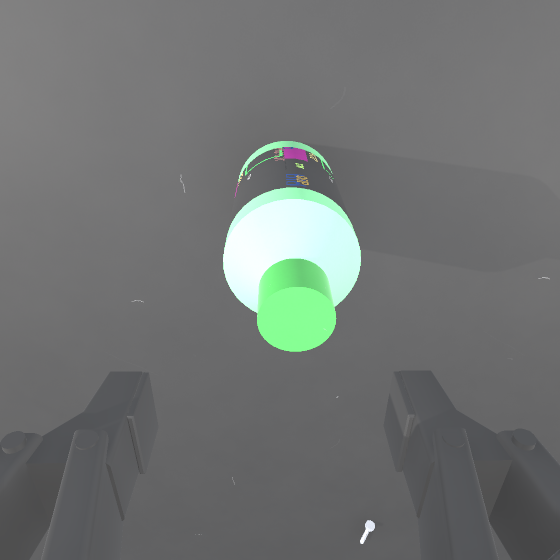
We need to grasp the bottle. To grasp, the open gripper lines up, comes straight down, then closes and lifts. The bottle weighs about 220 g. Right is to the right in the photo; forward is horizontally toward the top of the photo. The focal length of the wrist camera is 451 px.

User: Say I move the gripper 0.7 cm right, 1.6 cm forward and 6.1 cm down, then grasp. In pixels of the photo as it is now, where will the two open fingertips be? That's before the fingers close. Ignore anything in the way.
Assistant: [205, 246] and [376, 247]

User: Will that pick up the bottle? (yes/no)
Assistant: no

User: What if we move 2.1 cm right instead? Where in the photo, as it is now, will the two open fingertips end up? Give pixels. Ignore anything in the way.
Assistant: [230, 399] and [463, 398]

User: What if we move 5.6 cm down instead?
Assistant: [187, 290] and [354, 290]

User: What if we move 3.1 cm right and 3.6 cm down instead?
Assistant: [270, 321] and [455, 321]
